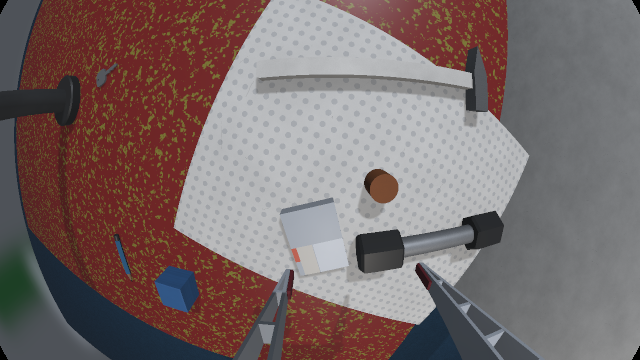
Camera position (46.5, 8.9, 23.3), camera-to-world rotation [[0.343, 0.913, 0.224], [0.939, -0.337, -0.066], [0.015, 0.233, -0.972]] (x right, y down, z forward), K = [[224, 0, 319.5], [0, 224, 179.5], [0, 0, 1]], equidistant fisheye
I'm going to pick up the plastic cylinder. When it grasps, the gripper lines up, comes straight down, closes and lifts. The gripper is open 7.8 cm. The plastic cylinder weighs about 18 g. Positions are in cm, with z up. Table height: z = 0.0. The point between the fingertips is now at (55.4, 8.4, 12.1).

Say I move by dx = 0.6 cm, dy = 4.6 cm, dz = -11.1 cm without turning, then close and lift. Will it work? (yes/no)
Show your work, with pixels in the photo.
Open fingertips: (346, 199) and (414, 198)
Their height above the table: 0.9 cm
Way in: clear.
The fingers overlap it by 1.8 cm from their tips.
They only catch its edge, so the first finger pushes it aside.
Answer: no
